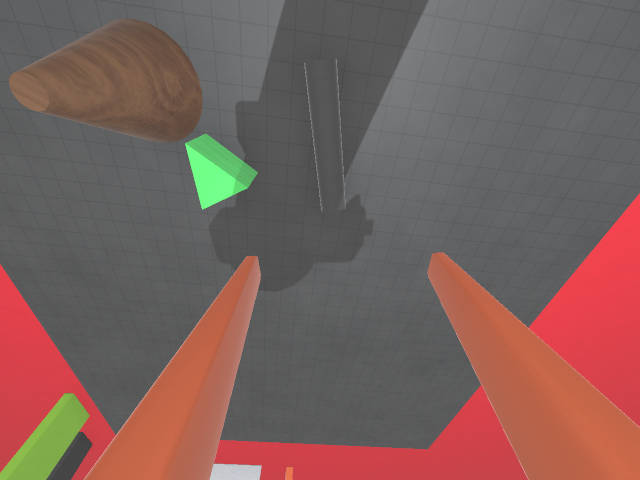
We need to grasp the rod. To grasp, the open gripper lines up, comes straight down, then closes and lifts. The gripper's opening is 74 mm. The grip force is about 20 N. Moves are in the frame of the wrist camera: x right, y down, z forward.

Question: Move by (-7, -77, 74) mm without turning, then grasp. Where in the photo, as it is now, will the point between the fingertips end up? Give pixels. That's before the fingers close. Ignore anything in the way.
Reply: (325, 148)

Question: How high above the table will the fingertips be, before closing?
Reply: 28 mm

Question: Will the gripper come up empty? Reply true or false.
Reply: true

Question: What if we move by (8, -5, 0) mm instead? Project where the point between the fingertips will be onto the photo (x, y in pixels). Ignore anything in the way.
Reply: (363, 252)

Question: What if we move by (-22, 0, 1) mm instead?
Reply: (293, 264)
